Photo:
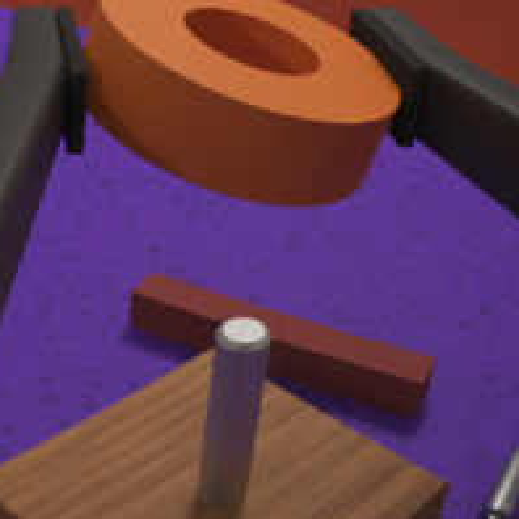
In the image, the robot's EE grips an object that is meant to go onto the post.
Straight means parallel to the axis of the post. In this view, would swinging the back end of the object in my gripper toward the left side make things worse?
No
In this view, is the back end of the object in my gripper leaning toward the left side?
No
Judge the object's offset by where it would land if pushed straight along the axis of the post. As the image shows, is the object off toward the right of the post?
No
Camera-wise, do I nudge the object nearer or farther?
farther
